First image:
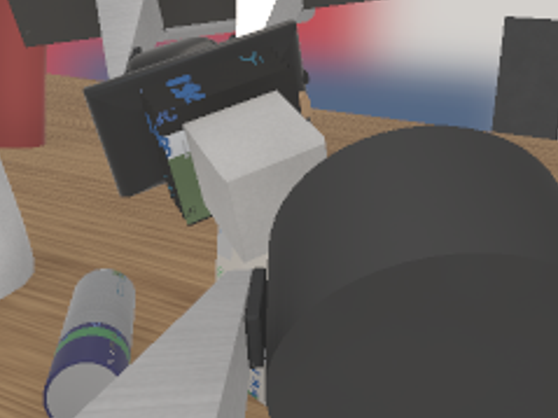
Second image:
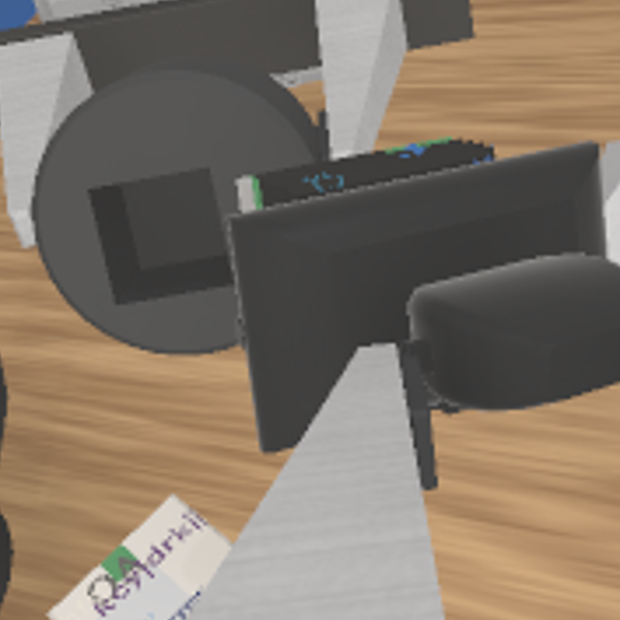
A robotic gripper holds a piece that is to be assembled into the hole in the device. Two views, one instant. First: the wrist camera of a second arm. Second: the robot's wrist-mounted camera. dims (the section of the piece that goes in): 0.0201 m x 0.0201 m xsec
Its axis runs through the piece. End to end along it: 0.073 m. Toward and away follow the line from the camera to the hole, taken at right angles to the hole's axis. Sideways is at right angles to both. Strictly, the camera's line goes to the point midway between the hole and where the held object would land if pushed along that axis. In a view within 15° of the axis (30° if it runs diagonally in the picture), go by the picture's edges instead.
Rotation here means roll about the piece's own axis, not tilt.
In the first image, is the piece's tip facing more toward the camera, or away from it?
Toward
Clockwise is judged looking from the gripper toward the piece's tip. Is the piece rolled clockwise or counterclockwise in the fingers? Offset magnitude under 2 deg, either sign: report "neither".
neither
